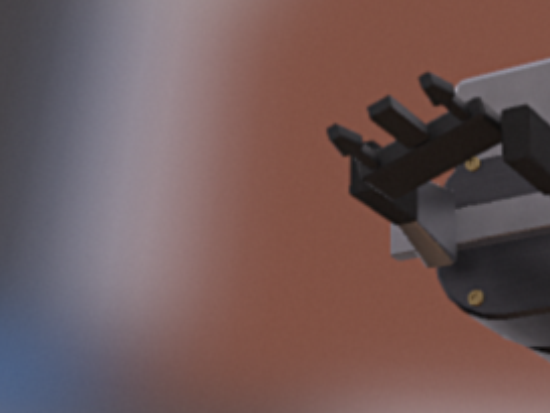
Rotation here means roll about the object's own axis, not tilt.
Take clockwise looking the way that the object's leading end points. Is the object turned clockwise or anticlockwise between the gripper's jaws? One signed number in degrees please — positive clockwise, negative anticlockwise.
17

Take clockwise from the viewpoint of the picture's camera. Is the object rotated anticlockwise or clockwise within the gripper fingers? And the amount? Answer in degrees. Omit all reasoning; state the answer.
17 degrees anticlockwise
